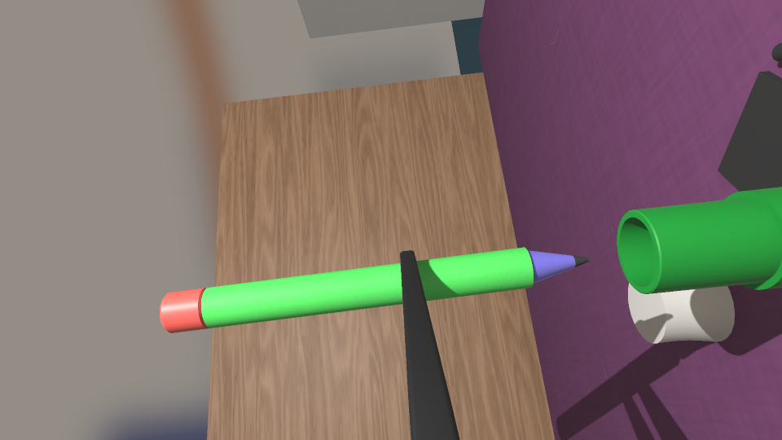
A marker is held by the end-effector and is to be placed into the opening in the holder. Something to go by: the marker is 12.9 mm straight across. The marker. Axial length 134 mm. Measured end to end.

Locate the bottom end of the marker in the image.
(588, 259)

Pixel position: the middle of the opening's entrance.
(636, 251)

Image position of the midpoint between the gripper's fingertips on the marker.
(409, 274)

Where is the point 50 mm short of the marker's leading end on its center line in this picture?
(430, 279)

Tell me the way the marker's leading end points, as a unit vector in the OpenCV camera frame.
[0.99, -0.13, -0.01]

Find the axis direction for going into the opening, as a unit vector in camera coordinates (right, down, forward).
[0.99, -0.11, -0.04]

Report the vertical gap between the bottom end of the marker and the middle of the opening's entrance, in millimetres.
11.2 mm

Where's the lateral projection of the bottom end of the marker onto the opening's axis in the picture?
(598, 255)

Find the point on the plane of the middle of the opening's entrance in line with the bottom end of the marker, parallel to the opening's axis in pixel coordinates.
(624, 255)

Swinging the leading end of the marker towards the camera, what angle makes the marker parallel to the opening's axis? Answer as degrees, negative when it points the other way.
+1

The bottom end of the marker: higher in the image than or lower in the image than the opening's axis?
Lower

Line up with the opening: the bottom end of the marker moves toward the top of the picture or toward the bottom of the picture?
Up

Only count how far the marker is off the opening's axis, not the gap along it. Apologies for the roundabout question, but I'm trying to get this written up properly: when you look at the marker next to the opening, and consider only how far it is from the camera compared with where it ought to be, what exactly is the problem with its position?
It's too far from the camera

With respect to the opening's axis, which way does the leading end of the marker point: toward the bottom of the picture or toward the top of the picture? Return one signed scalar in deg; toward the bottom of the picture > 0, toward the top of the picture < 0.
-1
